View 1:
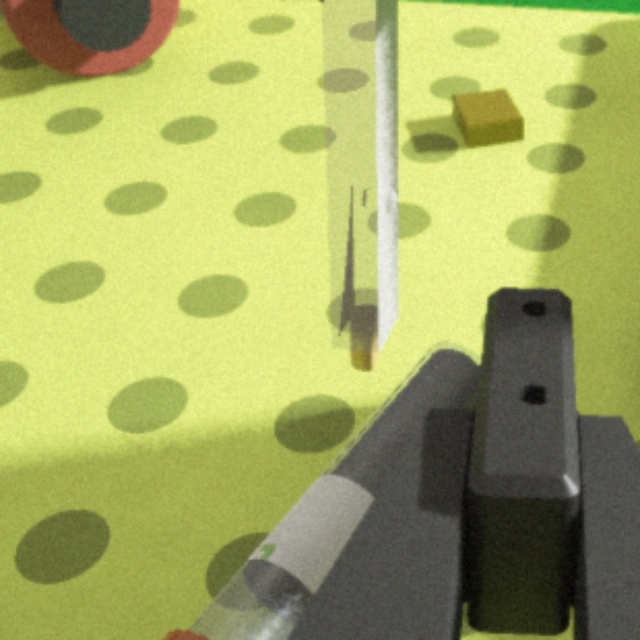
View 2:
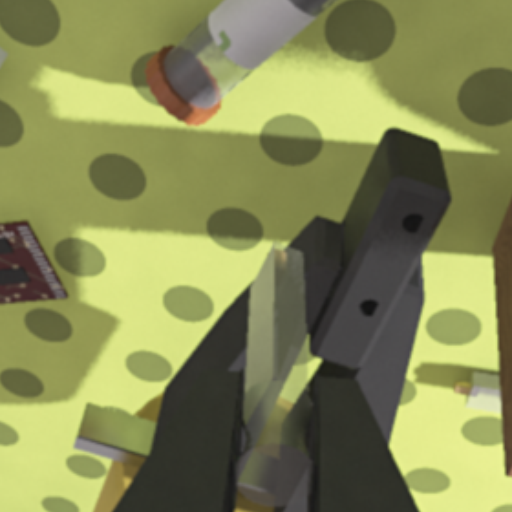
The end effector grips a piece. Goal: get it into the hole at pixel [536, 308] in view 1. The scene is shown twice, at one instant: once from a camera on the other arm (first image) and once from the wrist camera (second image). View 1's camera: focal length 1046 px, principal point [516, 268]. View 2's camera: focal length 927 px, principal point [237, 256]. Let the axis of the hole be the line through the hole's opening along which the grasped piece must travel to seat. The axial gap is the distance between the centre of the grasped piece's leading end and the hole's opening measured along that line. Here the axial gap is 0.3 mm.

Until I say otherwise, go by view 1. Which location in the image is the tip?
[367, 364]

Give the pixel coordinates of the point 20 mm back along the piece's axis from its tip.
[365, 229]

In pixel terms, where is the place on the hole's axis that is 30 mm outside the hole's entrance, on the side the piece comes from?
[545, 123]

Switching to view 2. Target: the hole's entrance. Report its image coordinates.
[413, 223]

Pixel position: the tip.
[276, 257]

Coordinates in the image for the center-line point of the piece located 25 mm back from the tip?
[276, 322]

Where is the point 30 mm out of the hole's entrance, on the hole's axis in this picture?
[427, 312]

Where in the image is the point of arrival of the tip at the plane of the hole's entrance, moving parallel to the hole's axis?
[276, 256]

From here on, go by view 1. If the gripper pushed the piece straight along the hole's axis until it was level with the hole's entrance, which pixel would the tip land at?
[367, 366]

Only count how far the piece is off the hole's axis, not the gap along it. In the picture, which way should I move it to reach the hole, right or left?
right

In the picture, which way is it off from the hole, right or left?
left

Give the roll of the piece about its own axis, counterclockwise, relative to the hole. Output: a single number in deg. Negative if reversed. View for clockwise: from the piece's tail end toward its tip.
-5

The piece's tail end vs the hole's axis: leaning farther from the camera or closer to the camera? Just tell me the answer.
Farther

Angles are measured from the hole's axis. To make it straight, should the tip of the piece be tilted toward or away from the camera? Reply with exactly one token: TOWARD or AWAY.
AWAY

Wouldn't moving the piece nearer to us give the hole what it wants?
No

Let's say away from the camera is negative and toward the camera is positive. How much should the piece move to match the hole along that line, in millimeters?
-16.0 mm
